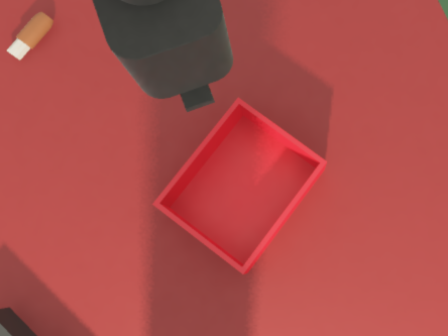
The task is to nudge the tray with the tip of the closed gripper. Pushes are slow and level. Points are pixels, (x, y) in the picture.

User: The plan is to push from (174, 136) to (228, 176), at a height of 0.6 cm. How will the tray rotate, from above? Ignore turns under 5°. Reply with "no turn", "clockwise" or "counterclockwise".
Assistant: no turn
